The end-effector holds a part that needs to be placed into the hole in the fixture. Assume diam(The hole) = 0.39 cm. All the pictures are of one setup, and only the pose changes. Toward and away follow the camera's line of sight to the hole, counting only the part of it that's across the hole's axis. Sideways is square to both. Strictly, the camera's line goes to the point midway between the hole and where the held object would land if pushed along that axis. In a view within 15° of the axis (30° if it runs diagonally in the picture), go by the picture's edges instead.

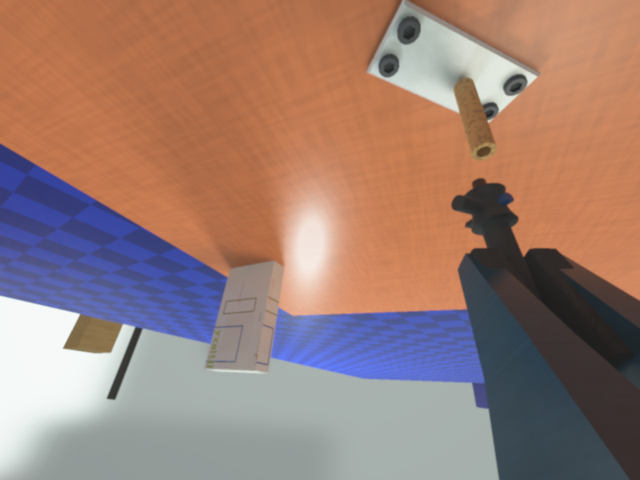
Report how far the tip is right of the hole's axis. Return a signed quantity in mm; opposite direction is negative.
-3
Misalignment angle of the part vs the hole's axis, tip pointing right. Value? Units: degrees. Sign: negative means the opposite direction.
-3
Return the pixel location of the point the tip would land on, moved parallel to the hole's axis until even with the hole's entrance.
(471, 156)

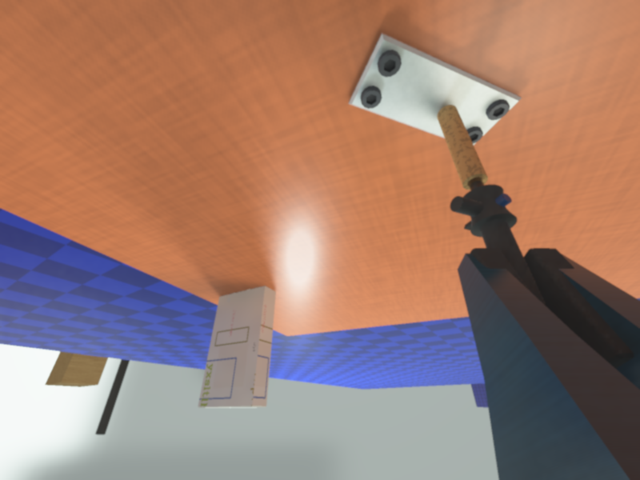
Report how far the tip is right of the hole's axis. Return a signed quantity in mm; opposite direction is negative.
0
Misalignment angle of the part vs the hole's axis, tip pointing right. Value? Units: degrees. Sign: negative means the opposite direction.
0
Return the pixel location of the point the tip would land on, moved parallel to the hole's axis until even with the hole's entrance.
(475, 182)

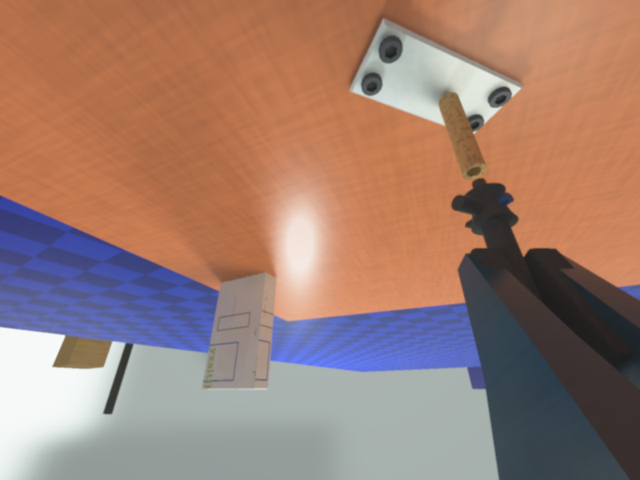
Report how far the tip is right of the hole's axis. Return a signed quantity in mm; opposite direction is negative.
0
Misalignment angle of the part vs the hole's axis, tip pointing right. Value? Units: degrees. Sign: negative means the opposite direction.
0
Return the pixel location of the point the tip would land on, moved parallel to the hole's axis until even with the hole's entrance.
(474, 171)

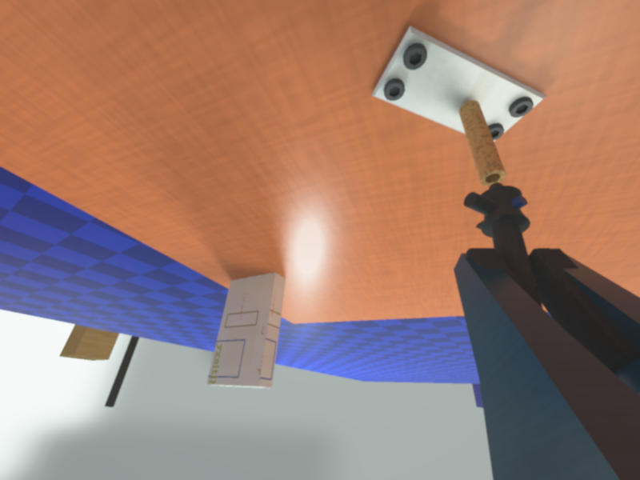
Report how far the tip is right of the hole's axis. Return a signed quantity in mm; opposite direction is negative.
0
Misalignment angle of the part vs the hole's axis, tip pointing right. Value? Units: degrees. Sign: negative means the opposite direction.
4
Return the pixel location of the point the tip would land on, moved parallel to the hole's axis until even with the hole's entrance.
(493, 178)

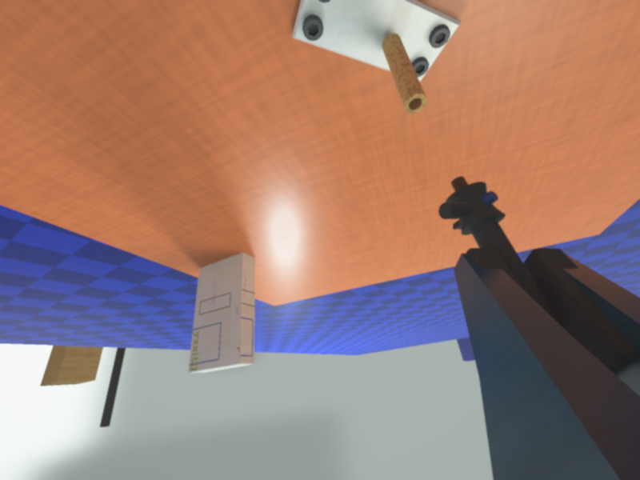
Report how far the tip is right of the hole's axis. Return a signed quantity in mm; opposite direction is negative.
2
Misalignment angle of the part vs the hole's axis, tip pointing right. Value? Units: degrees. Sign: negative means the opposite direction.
-6
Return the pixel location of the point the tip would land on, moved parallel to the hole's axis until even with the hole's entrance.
(430, 118)

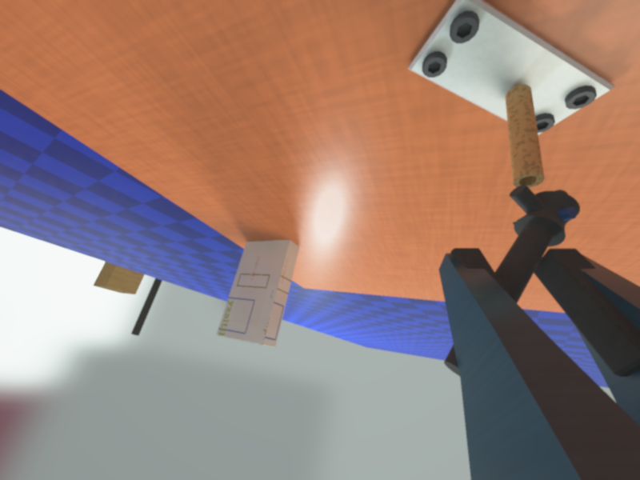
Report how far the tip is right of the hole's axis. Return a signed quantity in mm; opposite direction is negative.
6
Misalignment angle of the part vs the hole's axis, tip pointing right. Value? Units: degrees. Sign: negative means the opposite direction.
22
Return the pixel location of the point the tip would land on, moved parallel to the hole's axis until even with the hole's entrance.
(559, 191)

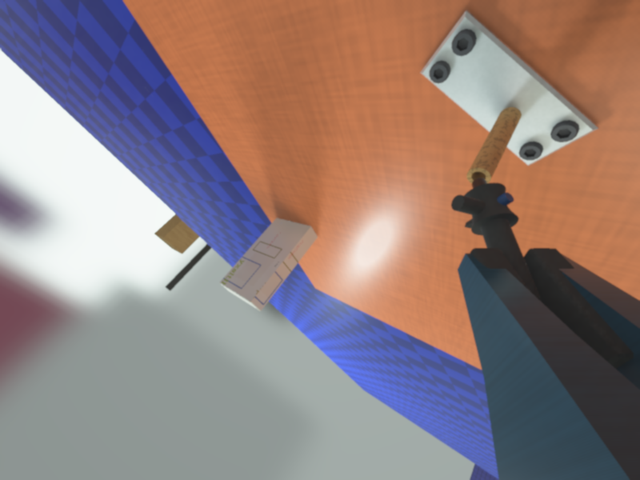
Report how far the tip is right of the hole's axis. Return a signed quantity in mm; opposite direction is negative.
1
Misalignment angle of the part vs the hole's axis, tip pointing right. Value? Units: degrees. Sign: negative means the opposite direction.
-34
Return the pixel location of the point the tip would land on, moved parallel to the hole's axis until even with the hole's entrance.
(483, 171)

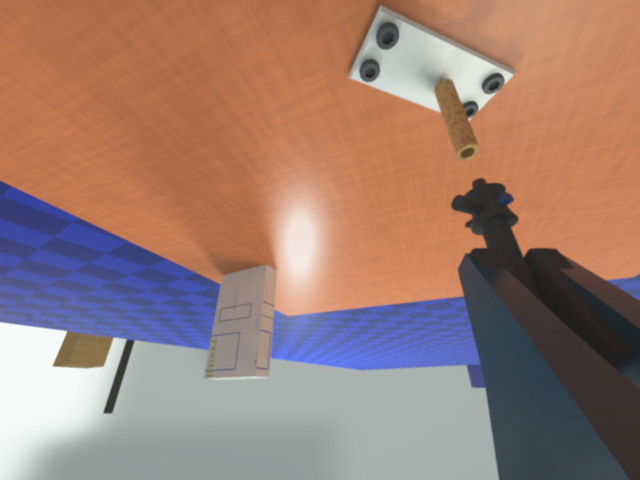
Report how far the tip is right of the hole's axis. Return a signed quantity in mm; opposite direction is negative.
0
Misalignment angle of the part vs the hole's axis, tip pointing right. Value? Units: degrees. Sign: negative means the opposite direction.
0
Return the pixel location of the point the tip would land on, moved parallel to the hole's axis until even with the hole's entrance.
(467, 152)
